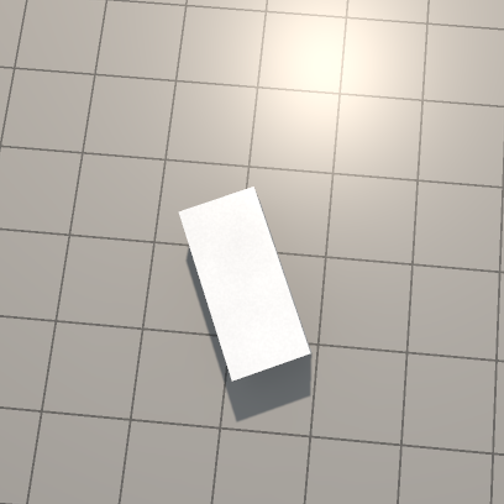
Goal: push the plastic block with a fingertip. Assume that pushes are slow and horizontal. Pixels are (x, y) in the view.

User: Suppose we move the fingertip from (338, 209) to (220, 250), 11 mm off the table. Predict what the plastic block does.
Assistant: It slides, and turns counterclockwise by about 50° (seen from above).
